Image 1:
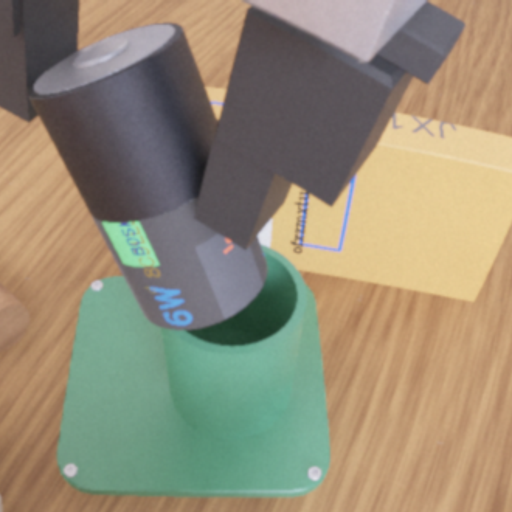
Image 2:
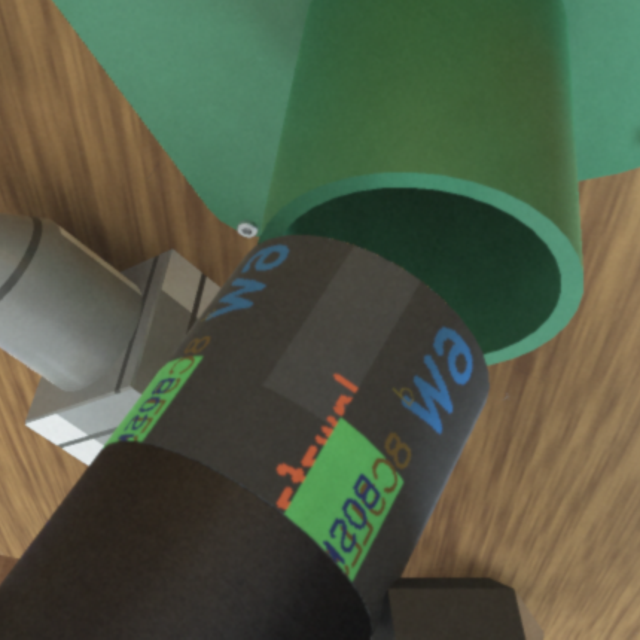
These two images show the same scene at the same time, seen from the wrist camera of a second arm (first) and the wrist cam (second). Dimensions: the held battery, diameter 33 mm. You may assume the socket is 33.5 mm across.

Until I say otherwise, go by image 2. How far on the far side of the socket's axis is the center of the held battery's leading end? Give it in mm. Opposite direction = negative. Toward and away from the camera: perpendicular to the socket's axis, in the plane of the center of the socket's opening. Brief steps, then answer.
Image 2: tip at [356, 334], socket at [411, 282]
Image 1: tip at [202, 283], socket at [232, 292]
Let g be the gap along the axis, d the offset away from image 2's camera, and s the offset to the right in image 2
s ≈ -5.8 mm
In image 2 it looks 7.0 mm out along the axis: 0.79 g + 0.61 d + 0.02 s = 7.0
In image 1 it looks 2.2 mm out along the axis: 0.64 g - 0.7 d - 0.31 s = 2.2
Solving: g = 5.5 mm, d = 4.5 mm
Answer: 4.5
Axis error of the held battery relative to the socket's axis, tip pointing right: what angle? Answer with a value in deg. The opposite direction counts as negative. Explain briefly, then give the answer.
Tip at [356, 334]
30 mm back along its center line: [231, 539]
If it were straight, that would be at [327, 578]
The difference has a component of 99.8 px left
At about 9.79 px/mm, that's 99.8 / 9.79 = 10.2 mm
Its rear end leans asin(10.2 / 30) = 20° that way, so its tip points right
Answer: 20
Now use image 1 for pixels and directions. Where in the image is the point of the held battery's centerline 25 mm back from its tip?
[167, 200]
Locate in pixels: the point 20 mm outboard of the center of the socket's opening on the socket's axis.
[232, 236]
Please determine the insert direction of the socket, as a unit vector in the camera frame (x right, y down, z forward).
[0.04, 0.53, 0.85]
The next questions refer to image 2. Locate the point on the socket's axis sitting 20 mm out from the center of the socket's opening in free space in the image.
[399, 429]
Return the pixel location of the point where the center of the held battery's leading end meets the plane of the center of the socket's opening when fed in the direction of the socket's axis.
[361, 298]
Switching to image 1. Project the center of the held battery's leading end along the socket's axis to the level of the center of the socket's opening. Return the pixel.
[203, 297]
